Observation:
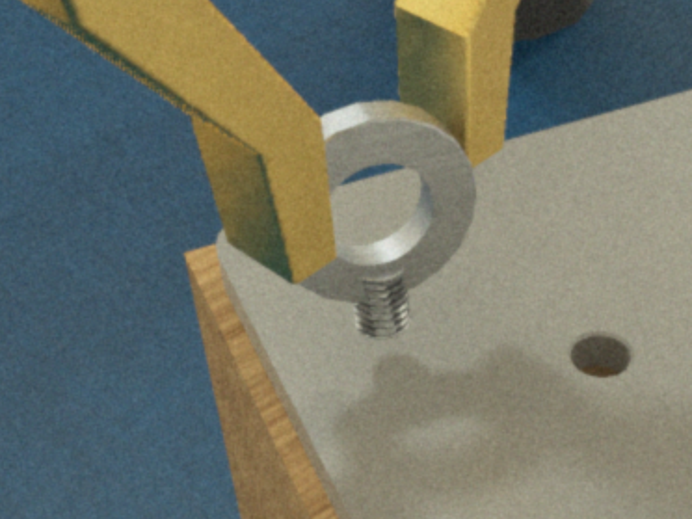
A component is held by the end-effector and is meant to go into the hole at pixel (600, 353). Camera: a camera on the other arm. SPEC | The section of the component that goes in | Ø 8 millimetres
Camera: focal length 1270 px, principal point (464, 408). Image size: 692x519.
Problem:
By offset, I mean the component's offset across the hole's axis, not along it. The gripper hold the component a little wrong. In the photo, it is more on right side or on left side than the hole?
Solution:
Left side
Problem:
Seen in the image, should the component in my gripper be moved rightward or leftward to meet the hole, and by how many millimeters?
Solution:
Rightward, 31 mm
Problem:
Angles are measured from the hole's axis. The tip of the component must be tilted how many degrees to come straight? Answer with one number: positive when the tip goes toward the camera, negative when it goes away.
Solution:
-4°
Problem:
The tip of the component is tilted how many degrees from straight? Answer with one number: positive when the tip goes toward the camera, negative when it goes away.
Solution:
+4°
